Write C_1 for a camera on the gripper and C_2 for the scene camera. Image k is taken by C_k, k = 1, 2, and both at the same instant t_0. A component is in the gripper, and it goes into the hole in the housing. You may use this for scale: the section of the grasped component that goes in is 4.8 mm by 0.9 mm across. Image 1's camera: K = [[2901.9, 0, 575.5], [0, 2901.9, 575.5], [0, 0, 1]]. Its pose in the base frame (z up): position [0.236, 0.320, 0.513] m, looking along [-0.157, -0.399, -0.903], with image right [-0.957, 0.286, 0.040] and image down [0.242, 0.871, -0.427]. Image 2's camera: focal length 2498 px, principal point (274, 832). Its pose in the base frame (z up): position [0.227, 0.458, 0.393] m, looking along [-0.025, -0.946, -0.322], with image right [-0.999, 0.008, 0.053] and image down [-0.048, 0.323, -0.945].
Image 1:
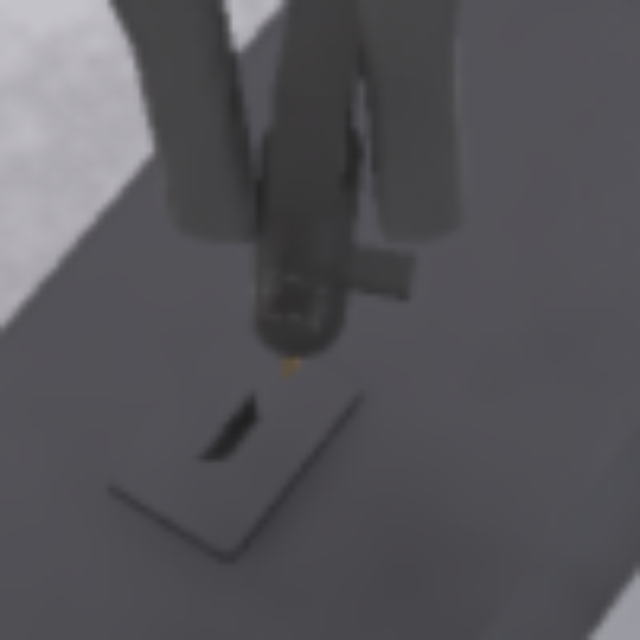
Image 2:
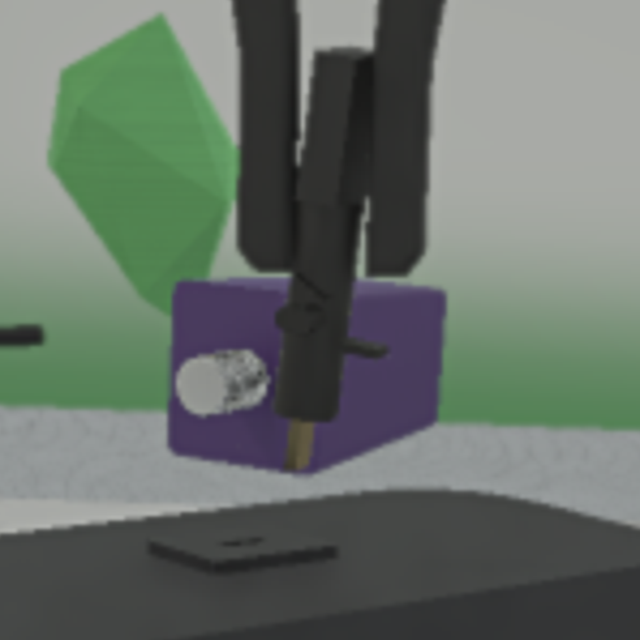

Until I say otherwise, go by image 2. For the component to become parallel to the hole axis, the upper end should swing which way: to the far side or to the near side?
far side

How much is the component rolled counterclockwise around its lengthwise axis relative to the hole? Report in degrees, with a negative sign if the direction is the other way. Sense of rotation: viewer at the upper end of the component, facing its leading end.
26

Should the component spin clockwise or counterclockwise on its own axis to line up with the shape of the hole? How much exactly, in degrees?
clockwise, 26°

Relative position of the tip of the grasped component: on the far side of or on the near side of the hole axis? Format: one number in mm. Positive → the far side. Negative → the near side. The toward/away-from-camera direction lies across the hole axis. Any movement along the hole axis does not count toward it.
1.1

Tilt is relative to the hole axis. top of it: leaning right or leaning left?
right

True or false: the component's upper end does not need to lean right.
true
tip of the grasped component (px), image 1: (294, 348)
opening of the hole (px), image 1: (234, 432)
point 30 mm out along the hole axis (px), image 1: (198, 180)
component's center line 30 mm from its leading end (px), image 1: (316, 103)
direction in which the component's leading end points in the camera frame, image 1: [-0.13, 0.37, 0.92]
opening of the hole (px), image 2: (243, 542)
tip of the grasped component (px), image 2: (298, 467)
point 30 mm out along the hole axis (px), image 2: (260, 213)
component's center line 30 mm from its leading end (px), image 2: (340, 138)
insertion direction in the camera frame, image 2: [-0.05, 0.95, 0.32]
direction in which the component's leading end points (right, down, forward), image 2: [-0.12, 0.91, 0.40]
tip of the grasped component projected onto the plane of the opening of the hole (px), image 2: (293, 542)
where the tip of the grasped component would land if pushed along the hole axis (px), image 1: (299, 402)
